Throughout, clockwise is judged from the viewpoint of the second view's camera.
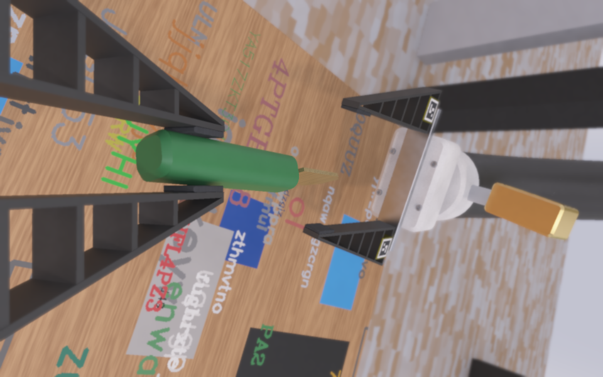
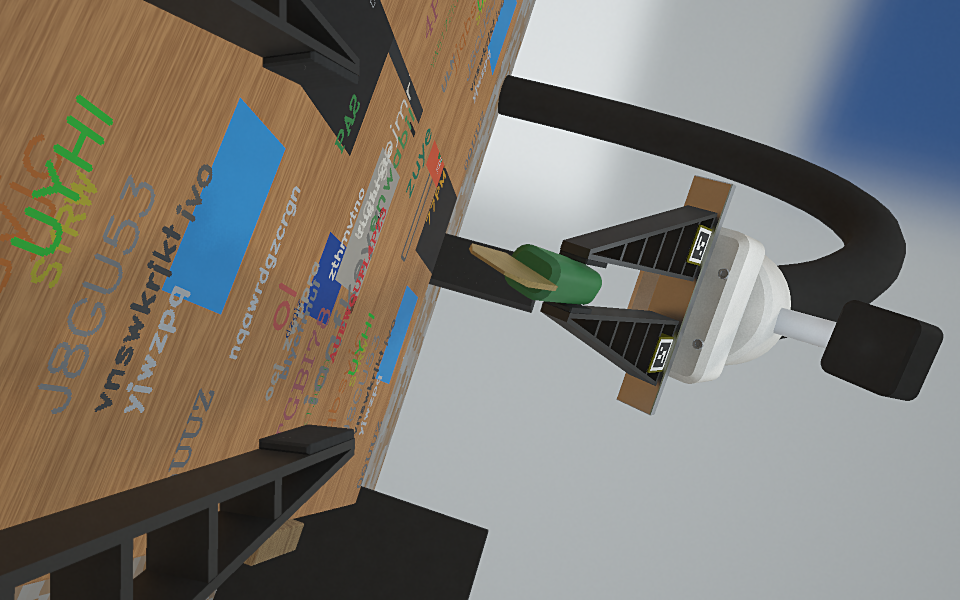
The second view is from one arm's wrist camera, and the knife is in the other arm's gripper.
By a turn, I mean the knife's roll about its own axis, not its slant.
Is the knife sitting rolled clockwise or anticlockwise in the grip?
clockwise

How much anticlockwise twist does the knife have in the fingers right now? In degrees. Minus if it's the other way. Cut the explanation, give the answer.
-13
